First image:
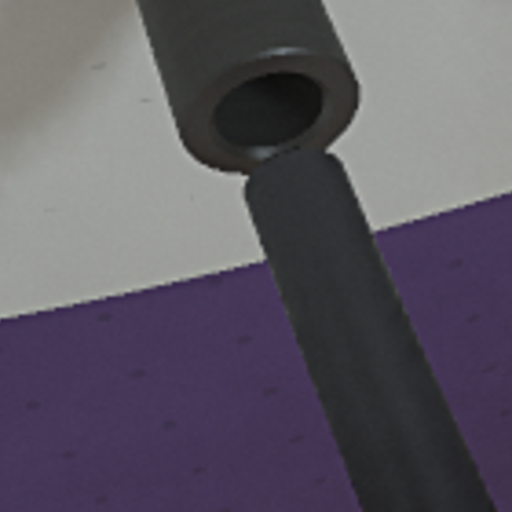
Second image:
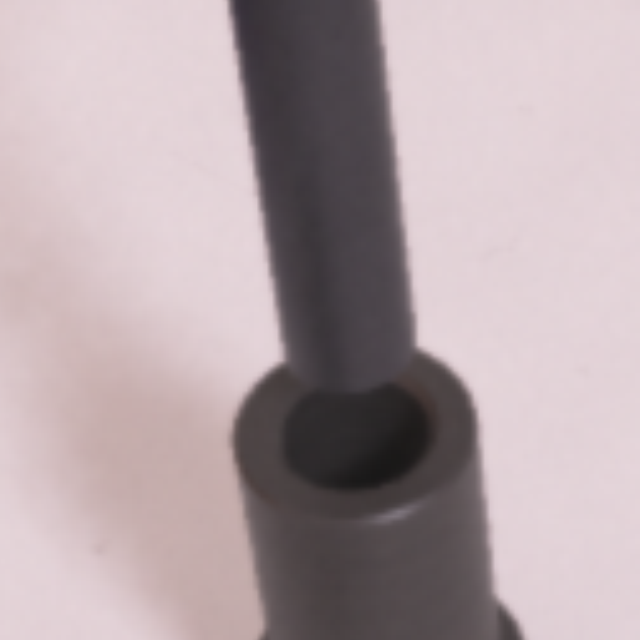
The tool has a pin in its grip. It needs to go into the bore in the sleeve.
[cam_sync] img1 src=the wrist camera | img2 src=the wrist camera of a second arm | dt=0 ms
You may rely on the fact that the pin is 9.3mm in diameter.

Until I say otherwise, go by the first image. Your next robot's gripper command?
It's lined up and straight, so push it straight in.
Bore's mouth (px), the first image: (271, 116)
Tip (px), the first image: (291, 175)
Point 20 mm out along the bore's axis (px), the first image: (335, 276)
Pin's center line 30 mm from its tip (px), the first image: (398, 440)
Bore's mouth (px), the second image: (354, 426)
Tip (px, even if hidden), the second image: (351, 351)
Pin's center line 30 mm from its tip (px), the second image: (308, 38)
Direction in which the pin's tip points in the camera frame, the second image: [0.03, 0.64, 0.77]
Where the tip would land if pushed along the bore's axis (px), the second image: (361, 424)
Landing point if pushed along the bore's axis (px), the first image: (267, 114)
